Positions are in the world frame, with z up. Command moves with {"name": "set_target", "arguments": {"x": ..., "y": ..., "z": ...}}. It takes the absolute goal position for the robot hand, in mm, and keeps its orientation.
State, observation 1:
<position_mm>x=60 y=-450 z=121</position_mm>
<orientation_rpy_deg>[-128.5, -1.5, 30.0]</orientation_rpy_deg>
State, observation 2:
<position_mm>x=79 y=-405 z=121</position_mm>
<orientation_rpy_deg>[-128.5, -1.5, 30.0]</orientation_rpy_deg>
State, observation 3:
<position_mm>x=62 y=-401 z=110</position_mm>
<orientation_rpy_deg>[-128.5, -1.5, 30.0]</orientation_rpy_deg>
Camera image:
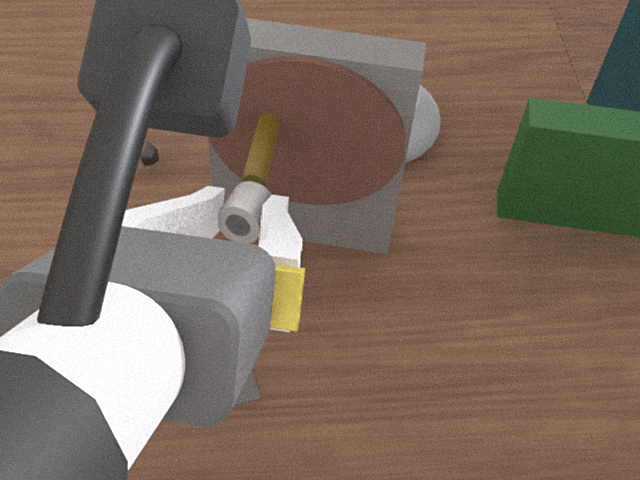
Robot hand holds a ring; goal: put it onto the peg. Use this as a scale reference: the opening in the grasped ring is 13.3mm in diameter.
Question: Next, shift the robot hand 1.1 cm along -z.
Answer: {"name": "set_target", "arguments": {"x": 62, "y": -401, "z": 99}}
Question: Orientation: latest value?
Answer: [-128.5, -1.5, 30.0]
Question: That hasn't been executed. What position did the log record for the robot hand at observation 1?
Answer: x=60 y=-450 z=121
